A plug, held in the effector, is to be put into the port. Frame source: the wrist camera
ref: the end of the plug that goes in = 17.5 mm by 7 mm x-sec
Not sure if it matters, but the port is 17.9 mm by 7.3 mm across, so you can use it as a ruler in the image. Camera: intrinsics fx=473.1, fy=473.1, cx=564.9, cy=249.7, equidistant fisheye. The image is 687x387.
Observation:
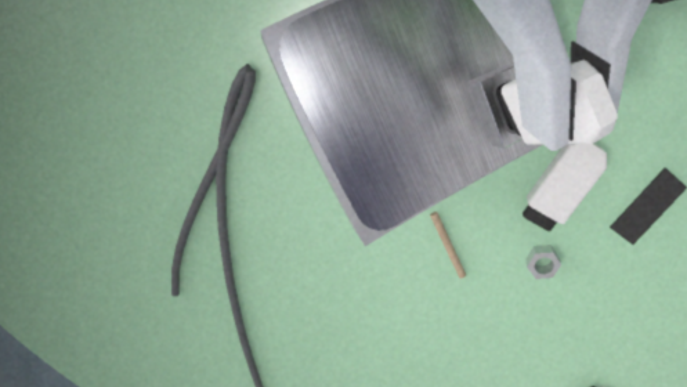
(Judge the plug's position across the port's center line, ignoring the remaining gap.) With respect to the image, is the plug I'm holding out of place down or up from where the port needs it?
down

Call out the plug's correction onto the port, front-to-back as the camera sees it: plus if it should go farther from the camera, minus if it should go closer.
-1.0 mm

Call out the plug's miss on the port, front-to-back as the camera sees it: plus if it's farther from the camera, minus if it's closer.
+1.0 mm

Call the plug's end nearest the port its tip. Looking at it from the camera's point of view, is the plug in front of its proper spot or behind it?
behind

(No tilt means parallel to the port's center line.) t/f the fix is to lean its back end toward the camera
false

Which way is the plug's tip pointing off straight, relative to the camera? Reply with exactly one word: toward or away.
away

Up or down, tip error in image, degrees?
Down 7°

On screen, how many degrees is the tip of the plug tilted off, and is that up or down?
7°, down

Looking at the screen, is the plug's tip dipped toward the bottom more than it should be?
Yes
